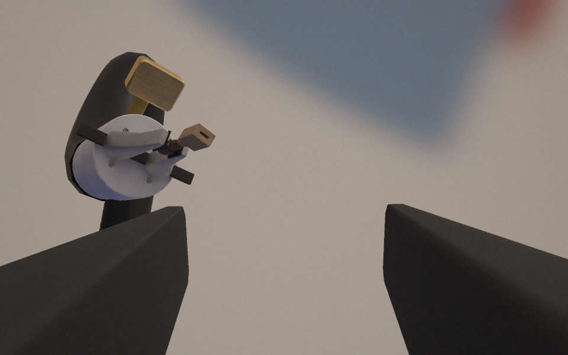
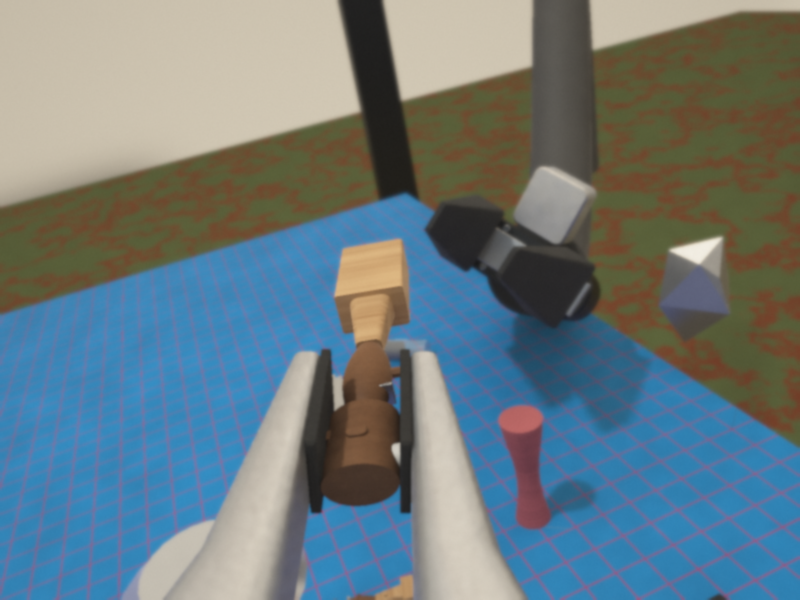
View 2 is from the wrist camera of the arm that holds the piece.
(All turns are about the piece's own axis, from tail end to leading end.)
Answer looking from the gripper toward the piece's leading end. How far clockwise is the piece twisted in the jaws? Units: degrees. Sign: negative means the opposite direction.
-10.6
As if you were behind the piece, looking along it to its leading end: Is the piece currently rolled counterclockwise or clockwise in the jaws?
counterclockwise
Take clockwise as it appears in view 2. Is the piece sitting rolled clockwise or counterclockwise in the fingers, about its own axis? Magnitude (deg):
counterclockwise, 10.6°
